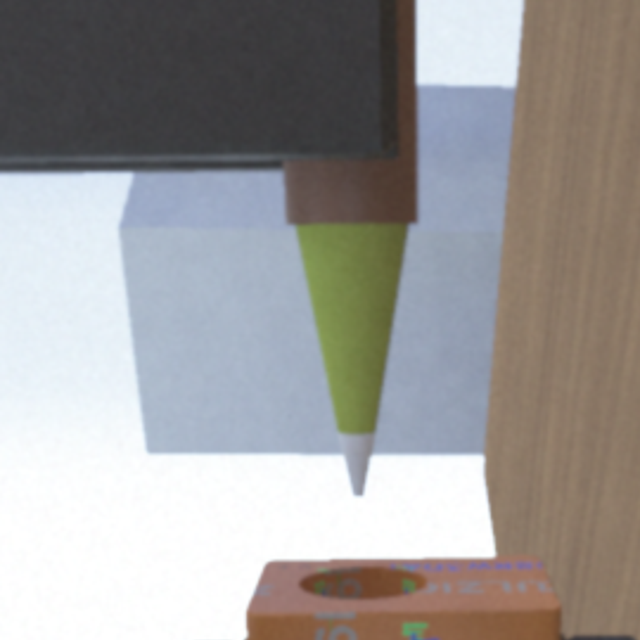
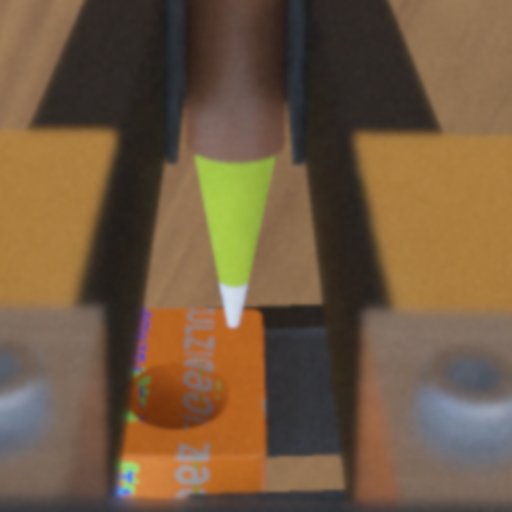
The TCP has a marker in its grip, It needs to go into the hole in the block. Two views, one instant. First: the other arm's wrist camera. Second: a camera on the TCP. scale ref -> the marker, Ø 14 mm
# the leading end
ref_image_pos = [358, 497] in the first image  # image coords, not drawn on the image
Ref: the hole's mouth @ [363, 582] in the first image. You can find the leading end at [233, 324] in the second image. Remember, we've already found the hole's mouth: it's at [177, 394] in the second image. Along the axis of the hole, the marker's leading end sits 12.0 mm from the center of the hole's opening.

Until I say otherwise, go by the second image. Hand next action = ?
Move the marker 8.2 mm left. Then push it straight in.
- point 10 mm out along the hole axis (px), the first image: [361, 500]
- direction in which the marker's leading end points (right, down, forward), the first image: [0.01, 0.96, 0.29]
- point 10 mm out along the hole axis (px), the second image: [177, 335]
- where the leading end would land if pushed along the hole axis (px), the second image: [232, 395]
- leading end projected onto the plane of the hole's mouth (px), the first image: [360, 600]
